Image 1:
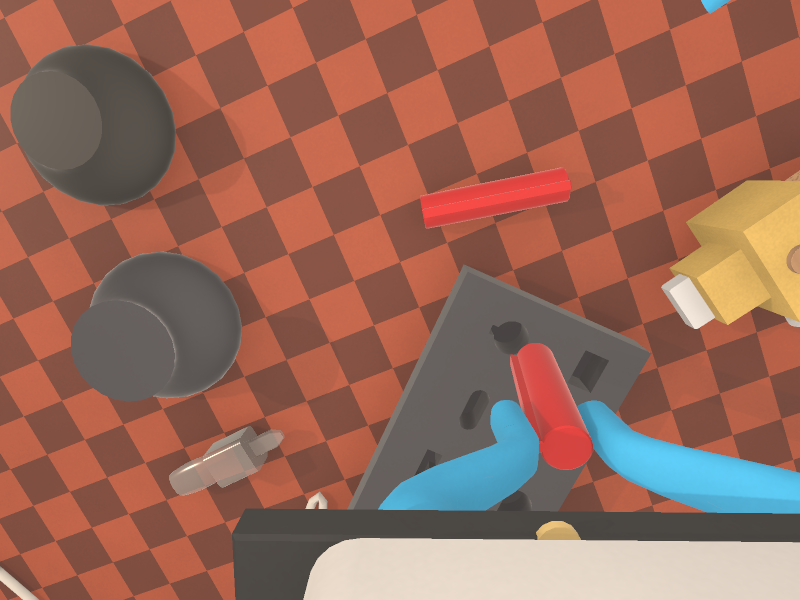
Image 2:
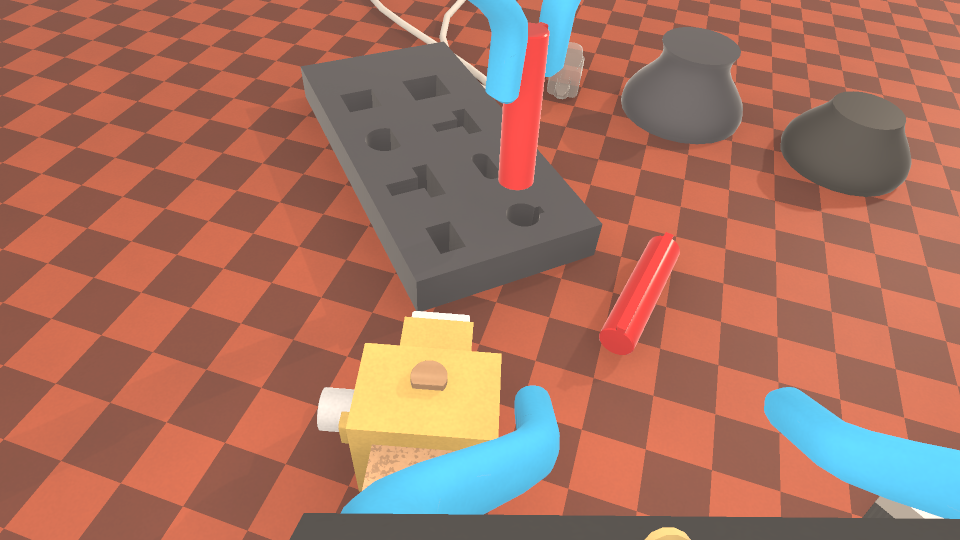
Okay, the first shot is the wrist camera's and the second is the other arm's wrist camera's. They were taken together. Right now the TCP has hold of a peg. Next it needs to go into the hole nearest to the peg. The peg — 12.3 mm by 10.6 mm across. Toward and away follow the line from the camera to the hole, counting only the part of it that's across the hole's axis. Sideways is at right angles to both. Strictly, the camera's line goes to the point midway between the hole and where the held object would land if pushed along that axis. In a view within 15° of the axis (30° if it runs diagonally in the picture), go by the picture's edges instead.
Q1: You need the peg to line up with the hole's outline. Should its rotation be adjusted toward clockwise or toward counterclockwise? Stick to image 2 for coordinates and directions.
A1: It should be adjusted toward clockwise.
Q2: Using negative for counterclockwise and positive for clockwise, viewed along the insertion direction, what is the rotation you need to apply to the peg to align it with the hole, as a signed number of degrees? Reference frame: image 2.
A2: +24°
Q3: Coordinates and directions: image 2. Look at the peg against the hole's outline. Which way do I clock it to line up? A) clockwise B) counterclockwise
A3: A
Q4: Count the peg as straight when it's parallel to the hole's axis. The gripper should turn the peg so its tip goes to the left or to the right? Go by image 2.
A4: So the tip goes to the left.
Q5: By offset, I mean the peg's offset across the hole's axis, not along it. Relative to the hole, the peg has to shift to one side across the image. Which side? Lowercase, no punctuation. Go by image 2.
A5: right
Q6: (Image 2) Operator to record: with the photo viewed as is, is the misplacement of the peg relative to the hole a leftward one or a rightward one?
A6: Leftward
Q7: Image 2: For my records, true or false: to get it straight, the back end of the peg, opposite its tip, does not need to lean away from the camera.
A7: True
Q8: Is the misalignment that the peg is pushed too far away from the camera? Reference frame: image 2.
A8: No
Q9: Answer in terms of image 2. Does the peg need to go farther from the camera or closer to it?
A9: Farther from the camera, by 2.6 mm.
